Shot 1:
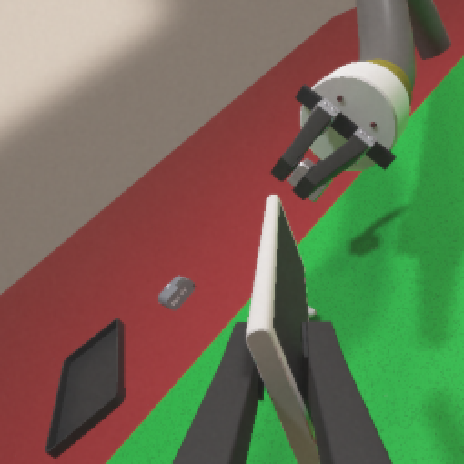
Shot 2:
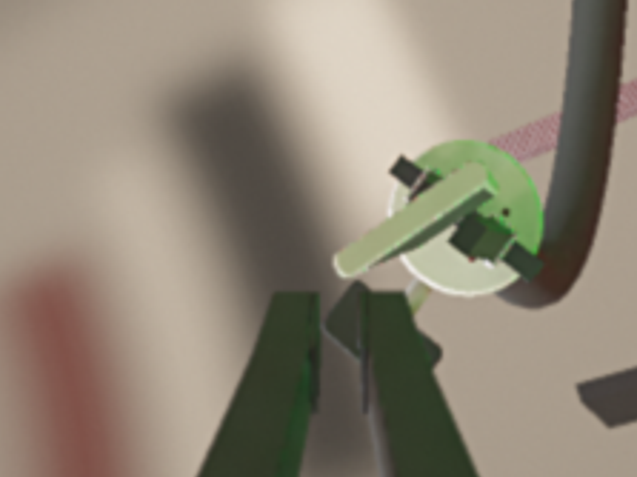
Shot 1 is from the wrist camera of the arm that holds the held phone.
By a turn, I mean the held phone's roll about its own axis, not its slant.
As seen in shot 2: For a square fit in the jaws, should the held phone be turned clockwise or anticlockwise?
anticlockwise

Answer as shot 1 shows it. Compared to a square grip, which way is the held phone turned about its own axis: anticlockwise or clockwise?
anticlockwise

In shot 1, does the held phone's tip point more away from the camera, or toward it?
away

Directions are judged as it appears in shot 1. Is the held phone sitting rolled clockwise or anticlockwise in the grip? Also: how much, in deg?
anticlockwise, 18°

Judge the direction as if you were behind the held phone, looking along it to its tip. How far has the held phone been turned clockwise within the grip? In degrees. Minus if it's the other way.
-18
